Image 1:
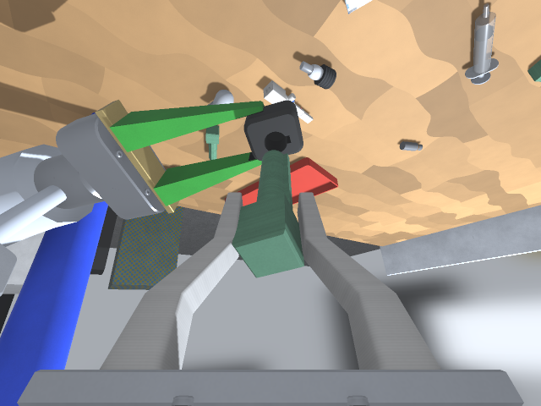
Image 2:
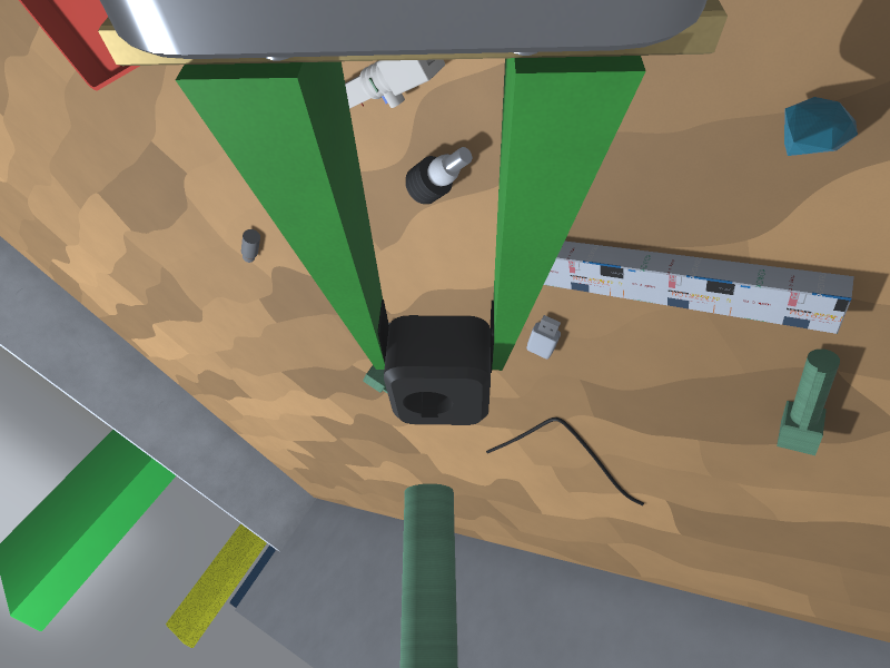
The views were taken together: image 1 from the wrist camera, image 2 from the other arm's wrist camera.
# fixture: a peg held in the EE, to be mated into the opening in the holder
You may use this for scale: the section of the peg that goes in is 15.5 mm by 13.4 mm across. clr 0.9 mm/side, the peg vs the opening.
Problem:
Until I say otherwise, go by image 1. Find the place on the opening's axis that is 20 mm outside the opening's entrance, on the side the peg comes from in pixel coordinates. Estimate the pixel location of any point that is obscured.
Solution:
(275, 157)
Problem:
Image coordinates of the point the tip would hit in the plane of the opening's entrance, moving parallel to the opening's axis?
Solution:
(274, 140)
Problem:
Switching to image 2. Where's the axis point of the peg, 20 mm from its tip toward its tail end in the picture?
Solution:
(429, 570)
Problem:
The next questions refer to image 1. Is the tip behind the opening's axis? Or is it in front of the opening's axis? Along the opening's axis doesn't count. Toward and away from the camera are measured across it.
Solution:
in front
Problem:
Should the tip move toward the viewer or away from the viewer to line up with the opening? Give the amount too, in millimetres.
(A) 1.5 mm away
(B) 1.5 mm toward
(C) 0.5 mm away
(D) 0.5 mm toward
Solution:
A
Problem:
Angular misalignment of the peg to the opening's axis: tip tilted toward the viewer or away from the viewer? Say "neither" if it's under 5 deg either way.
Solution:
neither
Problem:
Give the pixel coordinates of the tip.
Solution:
(273, 161)
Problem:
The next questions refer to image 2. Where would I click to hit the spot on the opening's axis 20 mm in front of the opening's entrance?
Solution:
(424, 467)
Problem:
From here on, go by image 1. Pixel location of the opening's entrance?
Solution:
(275, 142)
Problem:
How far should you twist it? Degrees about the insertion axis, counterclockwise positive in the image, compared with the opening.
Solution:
-7
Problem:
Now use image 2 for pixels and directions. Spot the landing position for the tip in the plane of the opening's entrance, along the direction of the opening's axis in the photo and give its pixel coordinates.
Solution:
(433, 402)
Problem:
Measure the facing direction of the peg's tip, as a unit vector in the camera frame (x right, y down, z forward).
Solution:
[-0.02, -0.83, 0.56]
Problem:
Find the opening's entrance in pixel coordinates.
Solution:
(427, 403)
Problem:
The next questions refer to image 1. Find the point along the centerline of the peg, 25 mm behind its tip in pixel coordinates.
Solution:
(272, 184)
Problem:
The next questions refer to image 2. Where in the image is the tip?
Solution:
(429, 491)
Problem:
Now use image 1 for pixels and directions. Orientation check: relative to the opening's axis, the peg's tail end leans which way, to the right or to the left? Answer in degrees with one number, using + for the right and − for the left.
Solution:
-1
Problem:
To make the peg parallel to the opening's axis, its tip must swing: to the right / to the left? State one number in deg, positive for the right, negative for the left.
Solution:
-1
